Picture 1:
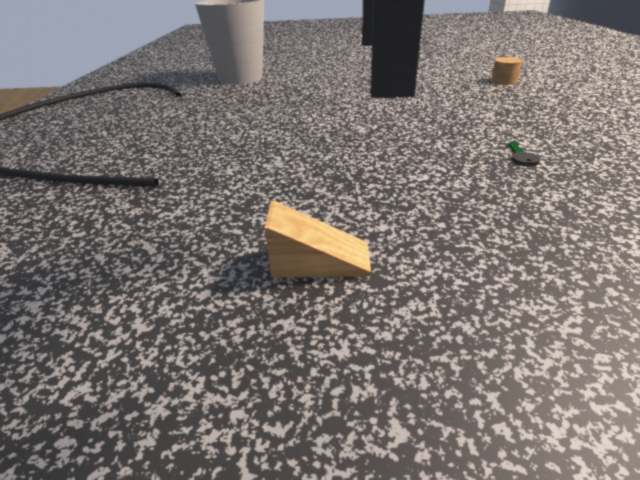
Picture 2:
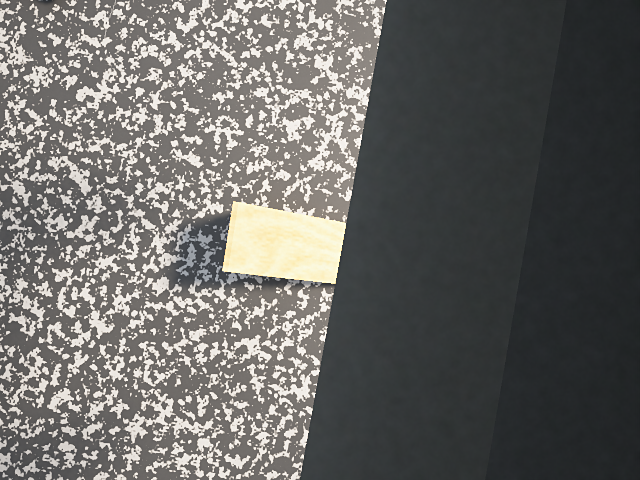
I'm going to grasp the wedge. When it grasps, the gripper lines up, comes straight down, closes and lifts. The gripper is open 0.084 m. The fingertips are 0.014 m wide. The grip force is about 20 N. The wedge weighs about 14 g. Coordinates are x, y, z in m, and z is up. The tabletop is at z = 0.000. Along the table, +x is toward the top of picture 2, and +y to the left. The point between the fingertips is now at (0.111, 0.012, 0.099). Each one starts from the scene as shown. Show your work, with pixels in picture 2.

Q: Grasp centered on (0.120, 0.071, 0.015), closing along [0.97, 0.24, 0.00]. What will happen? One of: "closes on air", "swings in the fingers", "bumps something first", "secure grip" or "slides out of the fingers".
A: Open fingertips: (198, 127) and (246, 329)
Their height above the table: 0.015 m
Way in: clear.
The fingers overlap it by 0.016 m from their tips.
They meet a corner or a slope.
That's too steep for friction to hold.
Answer: slides out of the fingers

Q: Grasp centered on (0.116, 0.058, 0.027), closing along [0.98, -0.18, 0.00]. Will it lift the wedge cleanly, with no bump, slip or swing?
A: Open fingertips: (229, 348) and (271, 128)
Their height above the table: 0.027 m
Way in: clear.
The fingers overlap it by 0.004 m from their tips.
Width at the pads: 0.025 m
Once gripped, the pads press on it head-on.
Weight: about 14 g
Center of mass: (282, 244), 0.014 m horizontally from the middle of where it's gripped
The pads can hold that.
Answer: Yes

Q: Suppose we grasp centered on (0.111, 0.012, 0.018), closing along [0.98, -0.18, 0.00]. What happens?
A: Open fingertips: (350, 355) and (388, 147)
Their height above the table: 0.018 m
Way in: clear.
Between the pads: nothing. They close 0.012 m short of it.
Answer: The fingers miss it, and close on air.
